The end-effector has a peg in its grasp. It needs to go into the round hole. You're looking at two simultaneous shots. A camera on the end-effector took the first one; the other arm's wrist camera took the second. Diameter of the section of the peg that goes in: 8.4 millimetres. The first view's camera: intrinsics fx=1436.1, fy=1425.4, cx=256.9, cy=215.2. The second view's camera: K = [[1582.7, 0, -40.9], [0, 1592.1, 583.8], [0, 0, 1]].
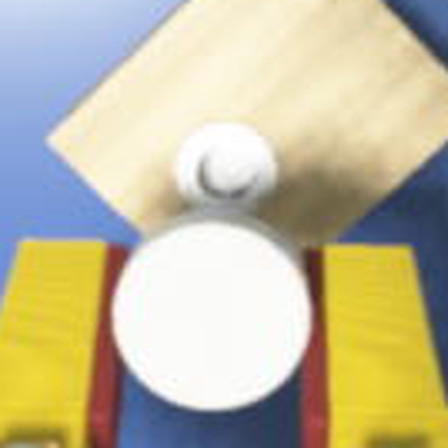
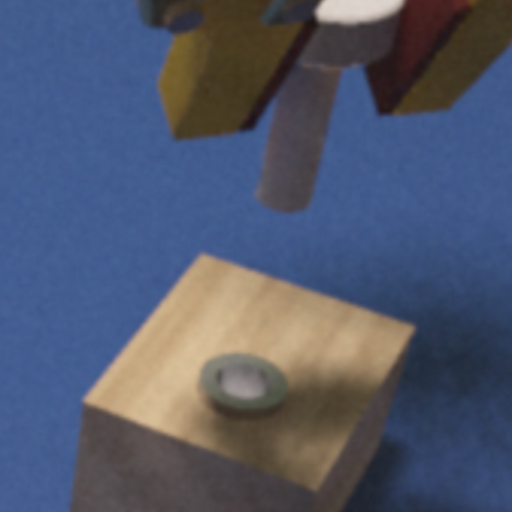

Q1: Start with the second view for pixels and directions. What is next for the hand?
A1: It's lined up and straight, so slide it straight in.
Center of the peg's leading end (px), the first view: (219, 234)
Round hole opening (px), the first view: (226, 172)
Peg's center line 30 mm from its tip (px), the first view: (212, 308)
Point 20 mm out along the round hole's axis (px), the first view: (222, 204)
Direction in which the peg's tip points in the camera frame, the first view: [0.00, -0.25, 0.97]
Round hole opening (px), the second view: (243, 380)
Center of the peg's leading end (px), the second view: (283, 197)
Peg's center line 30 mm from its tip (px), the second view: (325, 8)
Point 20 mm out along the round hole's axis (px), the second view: (265, 281)
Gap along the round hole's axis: 35.3 mm
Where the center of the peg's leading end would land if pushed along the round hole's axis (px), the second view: (243, 380)
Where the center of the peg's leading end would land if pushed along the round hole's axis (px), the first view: (226, 172)

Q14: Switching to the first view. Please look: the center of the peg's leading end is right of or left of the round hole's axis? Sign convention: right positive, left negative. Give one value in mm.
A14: 0.0
